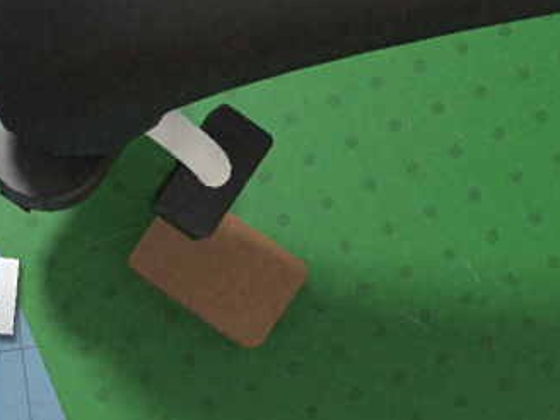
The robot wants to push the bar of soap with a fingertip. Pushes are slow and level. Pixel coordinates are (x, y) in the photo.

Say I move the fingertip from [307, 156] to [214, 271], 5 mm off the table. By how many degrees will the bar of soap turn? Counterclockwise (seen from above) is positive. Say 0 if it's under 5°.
0
